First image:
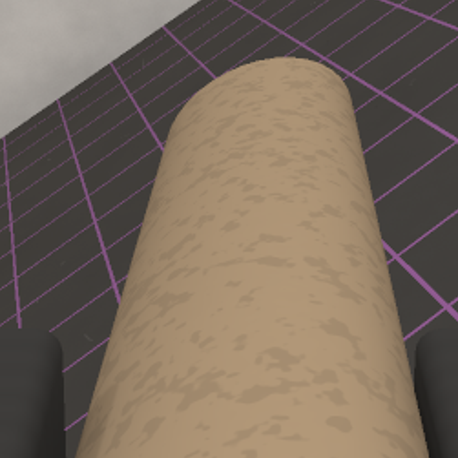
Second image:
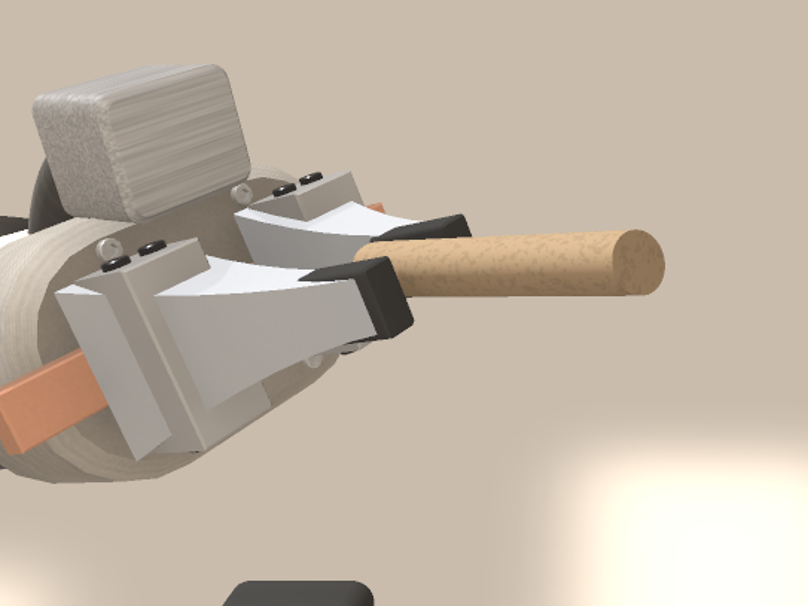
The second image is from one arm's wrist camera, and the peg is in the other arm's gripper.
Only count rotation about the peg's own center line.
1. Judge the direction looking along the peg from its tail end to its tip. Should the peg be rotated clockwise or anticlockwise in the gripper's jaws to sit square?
Clockwise

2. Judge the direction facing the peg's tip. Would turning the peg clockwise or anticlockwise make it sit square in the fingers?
Anticlockwise

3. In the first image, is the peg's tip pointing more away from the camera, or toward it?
Away
